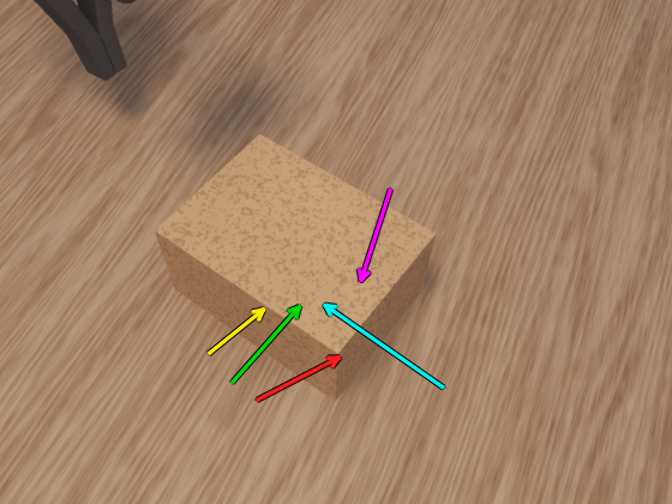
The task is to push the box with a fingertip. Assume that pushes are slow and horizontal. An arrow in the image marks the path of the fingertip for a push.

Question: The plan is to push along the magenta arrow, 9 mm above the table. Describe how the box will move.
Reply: It slides, and turns clockwise by about 15° (seen from above).
